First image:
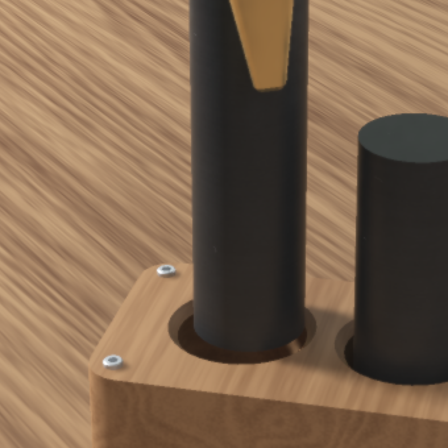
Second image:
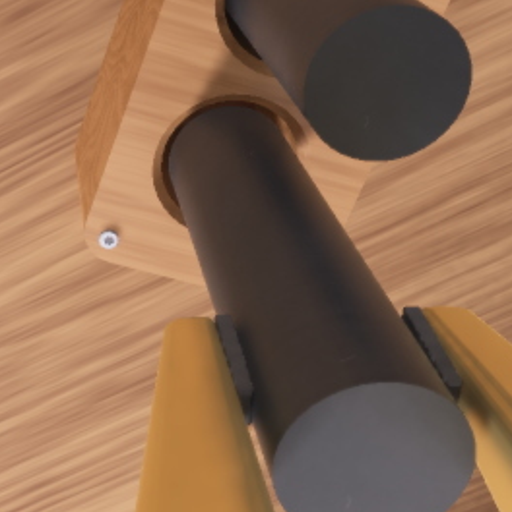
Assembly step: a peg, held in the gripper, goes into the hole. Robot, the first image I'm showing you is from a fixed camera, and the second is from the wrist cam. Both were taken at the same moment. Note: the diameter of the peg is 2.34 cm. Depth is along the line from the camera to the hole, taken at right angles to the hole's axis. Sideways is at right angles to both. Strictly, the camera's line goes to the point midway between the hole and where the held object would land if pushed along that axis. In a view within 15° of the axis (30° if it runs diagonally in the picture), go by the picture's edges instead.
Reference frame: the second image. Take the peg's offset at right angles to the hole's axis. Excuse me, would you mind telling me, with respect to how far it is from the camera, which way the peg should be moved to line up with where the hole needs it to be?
Farther from the camera

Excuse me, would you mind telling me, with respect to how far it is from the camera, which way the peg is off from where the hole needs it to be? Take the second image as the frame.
Too near the camera
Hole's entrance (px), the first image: (242, 325)
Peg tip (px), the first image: (249, 323)
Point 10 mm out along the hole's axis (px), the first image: (242, 283)
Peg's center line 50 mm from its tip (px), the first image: (249, 104)
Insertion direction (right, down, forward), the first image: [0.00, 0.91, 0.41]
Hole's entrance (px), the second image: (231, 167)
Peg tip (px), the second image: (228, 161)
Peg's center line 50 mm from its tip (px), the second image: (292, 296)
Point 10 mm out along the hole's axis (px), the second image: (241, 189)
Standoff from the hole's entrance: 0.2 mm
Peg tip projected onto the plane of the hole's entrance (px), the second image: (227, 160)
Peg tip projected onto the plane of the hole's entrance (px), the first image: (249, 323)

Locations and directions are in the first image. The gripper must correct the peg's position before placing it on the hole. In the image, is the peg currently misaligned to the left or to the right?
To the right

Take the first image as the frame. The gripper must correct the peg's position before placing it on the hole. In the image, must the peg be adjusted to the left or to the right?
To the left
